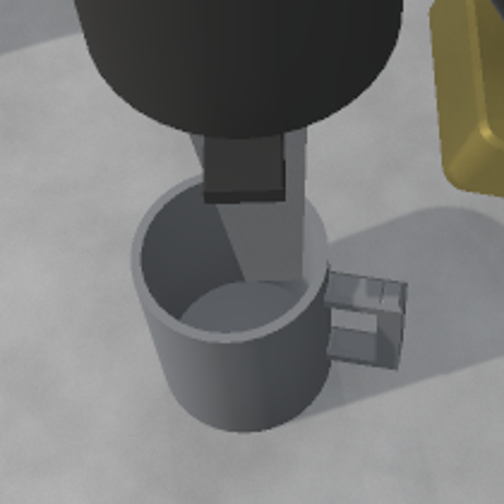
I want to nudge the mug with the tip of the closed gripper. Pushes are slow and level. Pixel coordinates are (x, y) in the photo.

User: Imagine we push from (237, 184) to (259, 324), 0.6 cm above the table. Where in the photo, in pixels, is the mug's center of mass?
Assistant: (257, 315)

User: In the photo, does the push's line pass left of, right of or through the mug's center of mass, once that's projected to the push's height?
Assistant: Through it

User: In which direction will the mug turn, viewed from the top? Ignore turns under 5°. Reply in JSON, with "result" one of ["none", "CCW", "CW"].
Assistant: {"result": "none"}
